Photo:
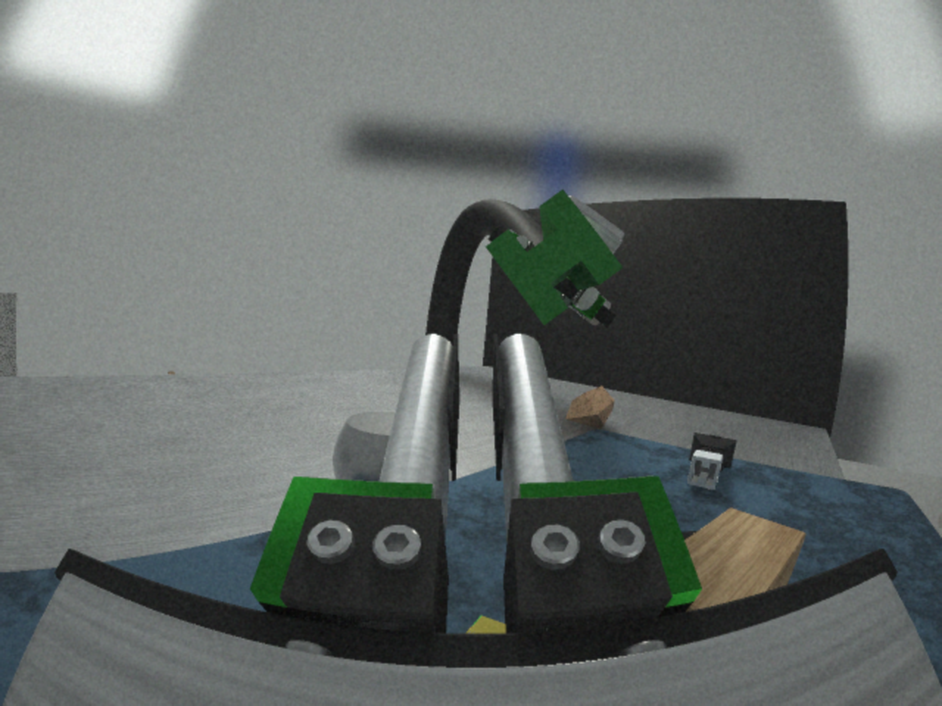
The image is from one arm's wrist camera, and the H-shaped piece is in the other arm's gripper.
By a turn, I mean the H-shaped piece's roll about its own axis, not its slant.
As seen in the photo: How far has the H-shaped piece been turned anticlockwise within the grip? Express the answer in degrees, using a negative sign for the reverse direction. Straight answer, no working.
-17

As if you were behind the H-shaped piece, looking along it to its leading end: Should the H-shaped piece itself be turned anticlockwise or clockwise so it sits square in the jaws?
clockwise

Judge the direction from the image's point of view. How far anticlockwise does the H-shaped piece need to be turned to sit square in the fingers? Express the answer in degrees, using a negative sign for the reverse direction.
17

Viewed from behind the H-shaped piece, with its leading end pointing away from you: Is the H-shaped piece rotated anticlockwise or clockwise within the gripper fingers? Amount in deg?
17° anticlockwise
